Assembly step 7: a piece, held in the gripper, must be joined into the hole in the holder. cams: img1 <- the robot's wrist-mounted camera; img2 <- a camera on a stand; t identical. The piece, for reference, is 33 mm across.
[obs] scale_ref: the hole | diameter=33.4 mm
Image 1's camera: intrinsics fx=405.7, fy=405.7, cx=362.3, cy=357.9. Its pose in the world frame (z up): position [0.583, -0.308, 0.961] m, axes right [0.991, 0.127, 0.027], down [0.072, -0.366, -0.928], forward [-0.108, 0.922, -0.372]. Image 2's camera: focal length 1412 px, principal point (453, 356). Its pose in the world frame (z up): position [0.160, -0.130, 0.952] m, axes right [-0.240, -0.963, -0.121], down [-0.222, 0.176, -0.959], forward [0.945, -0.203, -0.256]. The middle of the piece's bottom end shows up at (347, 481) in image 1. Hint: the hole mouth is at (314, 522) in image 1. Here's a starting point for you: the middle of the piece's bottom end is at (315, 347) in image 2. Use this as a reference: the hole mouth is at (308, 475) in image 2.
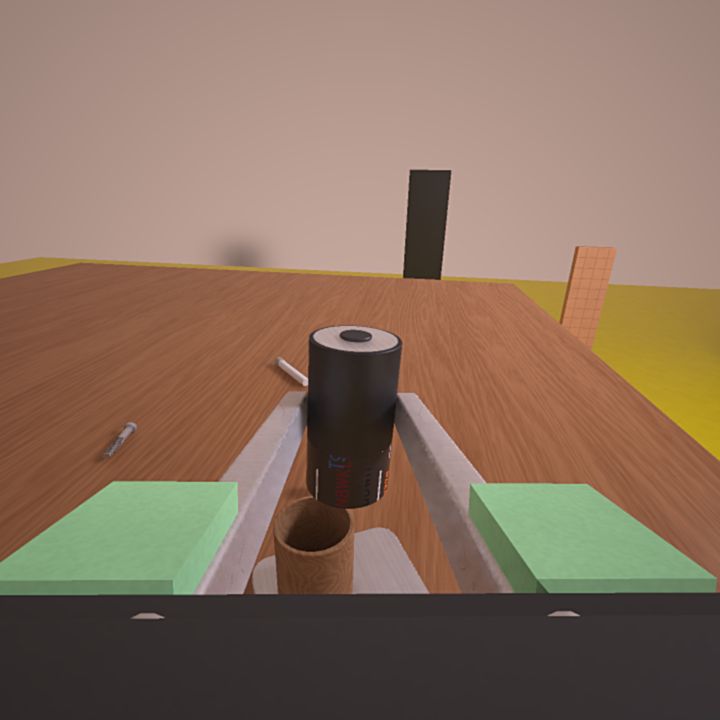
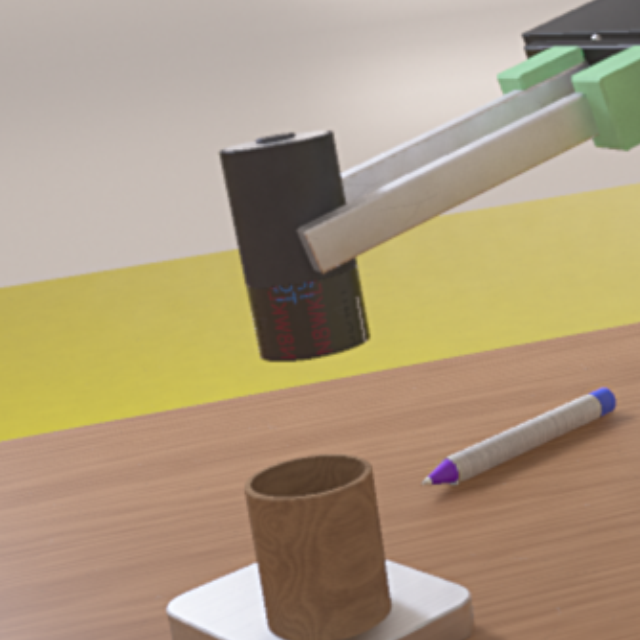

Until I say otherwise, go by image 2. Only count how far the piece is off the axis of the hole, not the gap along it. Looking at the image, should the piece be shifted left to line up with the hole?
Yes

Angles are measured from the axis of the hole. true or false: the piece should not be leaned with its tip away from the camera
false

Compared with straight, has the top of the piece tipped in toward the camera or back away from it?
It has tipped 2 degrees back away from the camera.

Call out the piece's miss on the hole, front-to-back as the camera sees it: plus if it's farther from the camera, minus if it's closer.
+17.3 mm

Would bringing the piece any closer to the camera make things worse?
No

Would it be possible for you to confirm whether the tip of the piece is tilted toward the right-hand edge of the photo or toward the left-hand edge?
It is tilted toward the right-hand edge.

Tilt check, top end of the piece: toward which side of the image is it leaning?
Left
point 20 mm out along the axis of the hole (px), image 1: (313, 487)
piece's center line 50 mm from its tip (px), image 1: (354, 366)
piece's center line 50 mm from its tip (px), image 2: (283, 178)
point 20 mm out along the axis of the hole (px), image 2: (297, 409)
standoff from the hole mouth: 32.9 mm
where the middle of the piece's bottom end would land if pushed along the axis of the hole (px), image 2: (331, 452)
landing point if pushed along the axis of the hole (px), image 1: (346, 543)

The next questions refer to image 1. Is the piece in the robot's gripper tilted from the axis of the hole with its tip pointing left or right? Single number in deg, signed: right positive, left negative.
-2

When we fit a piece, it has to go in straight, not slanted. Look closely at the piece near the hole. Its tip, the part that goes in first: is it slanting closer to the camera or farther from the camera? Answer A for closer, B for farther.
A

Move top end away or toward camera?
toward
